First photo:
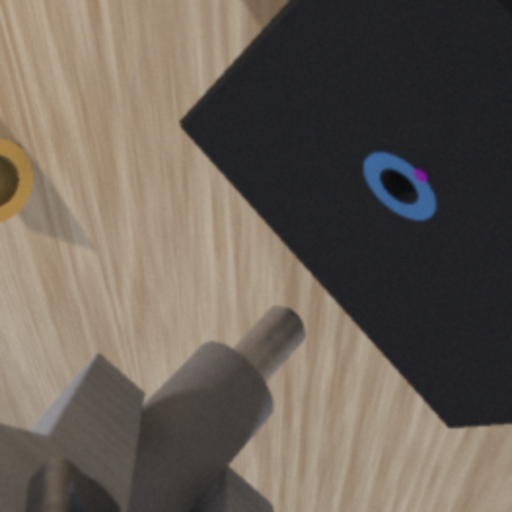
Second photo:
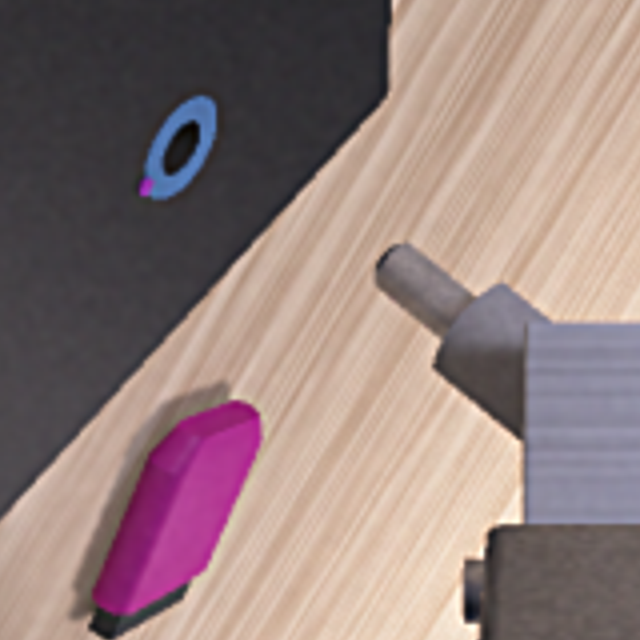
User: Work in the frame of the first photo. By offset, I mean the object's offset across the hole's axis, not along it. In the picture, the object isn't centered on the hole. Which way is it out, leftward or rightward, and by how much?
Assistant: Rightward, 1 mm
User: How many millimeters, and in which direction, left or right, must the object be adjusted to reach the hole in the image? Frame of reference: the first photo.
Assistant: 1 mm, left
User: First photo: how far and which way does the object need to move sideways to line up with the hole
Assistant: 1 mm left
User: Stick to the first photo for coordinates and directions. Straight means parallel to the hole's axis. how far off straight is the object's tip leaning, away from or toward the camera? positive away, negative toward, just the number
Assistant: +9°
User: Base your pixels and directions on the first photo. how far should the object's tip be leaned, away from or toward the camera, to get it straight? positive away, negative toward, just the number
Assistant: -9°
